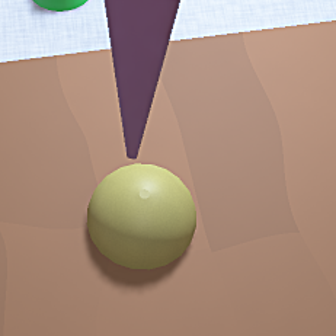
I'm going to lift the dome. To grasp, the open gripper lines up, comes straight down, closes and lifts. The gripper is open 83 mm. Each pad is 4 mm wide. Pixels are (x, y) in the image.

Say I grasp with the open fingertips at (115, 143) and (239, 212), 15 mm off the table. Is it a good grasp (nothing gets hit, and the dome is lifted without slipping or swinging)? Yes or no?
No
